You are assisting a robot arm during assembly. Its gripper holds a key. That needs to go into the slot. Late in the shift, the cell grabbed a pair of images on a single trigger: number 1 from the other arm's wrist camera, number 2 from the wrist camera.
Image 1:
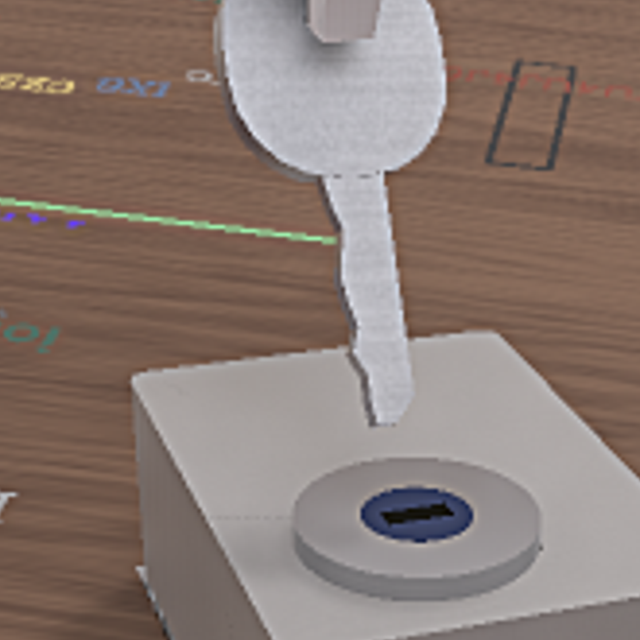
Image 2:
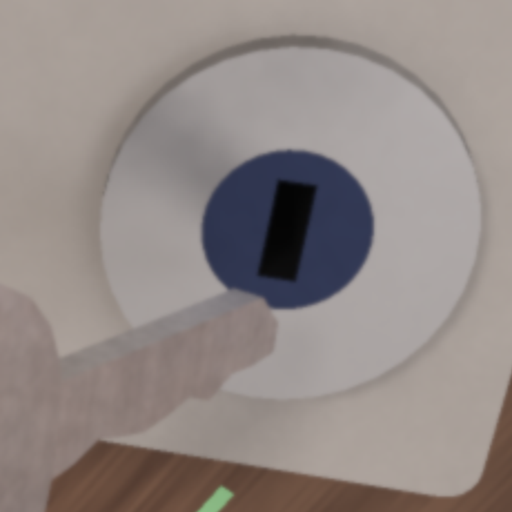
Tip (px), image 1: (383, 425)
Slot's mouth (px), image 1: (417, 514)
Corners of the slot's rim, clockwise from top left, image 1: (379, 513), (445, 503), (454, 515), (388, 525)
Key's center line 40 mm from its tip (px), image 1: (334, 84)
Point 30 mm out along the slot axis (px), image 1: (422, 280)
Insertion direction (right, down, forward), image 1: [-0.03, 0.82, 0.58]
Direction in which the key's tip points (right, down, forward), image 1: [0.14, 0.99, 0.07]
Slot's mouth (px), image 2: (286, 231)
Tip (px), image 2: (261, 332)
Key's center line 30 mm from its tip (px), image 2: (27, 434)
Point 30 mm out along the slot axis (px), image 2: (289, 386)
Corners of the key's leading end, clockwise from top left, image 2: (249, 313), (278, 322), (273, 351), (245, 341)
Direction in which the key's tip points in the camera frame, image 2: [0.67, -0.31, 0.67]
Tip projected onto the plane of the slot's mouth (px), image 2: (262, 274)
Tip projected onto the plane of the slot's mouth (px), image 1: (382, 514)
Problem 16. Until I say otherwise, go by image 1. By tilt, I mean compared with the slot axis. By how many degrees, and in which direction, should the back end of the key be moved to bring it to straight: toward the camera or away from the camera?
31.4°, toward the camera
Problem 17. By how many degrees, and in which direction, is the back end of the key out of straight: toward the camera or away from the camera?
31.4°, away from the camera
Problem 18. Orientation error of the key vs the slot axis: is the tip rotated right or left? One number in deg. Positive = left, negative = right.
-9.1
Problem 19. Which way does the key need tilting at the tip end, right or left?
Left
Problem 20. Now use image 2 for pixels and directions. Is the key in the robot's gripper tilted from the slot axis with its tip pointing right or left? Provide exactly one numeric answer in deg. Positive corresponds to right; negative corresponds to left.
31.5
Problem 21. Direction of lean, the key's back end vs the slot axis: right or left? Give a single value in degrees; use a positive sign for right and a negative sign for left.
-31.5
